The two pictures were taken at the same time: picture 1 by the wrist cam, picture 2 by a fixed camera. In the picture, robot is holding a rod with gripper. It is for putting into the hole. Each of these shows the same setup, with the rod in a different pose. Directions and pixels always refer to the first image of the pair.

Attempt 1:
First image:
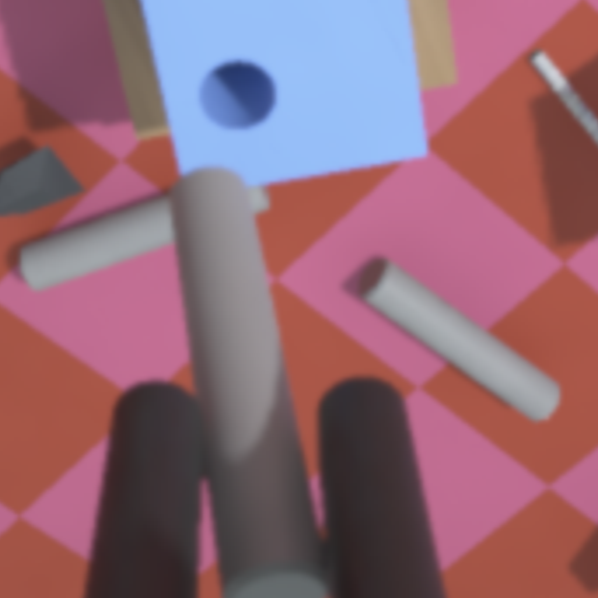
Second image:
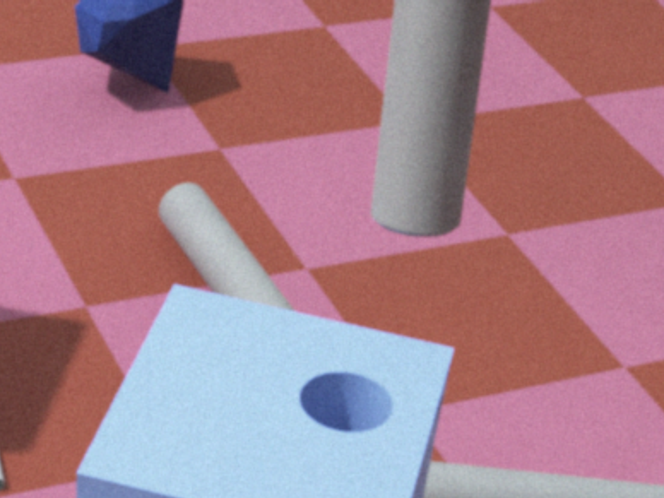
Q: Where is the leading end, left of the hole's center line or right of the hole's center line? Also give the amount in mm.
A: left, 5 mm

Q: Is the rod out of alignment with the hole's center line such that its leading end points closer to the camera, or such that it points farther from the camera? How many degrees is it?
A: closer, 12°

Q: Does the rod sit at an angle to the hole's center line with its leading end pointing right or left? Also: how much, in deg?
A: left, 6°

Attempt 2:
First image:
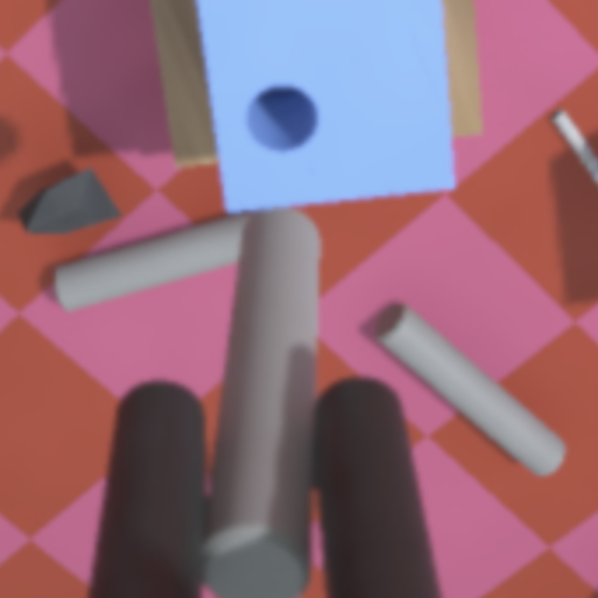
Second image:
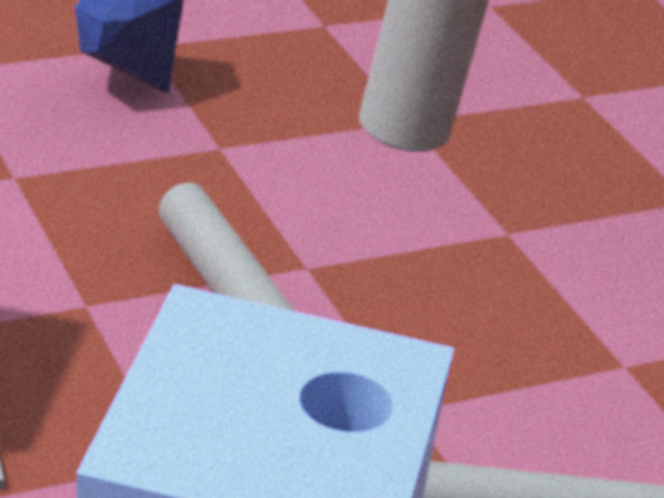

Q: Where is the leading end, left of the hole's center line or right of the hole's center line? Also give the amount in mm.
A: left, 2 mm

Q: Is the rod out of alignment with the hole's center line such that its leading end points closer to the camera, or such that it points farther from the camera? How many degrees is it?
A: closer, 4°

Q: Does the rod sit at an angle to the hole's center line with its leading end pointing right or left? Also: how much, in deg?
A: right, 5°

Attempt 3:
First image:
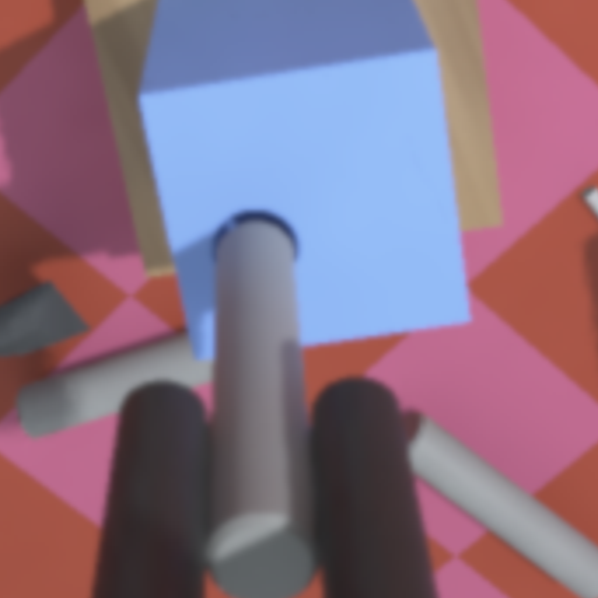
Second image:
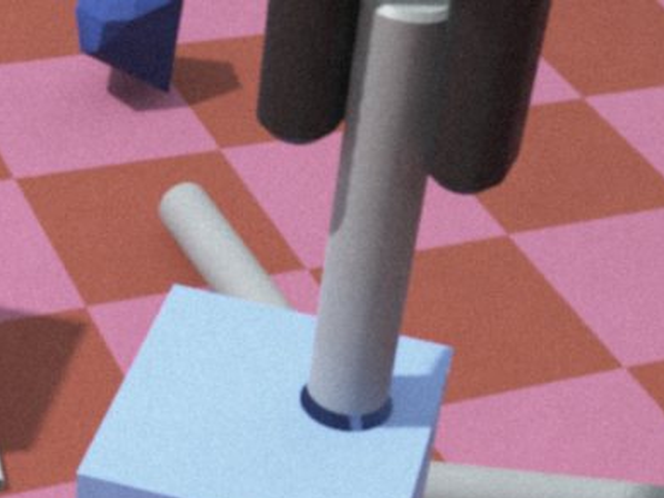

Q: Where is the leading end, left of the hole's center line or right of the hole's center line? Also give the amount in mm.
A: 0 mm

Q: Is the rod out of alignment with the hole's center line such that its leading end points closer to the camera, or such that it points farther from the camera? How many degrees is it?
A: 0°

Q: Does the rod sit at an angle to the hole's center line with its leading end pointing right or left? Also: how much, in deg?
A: 0°
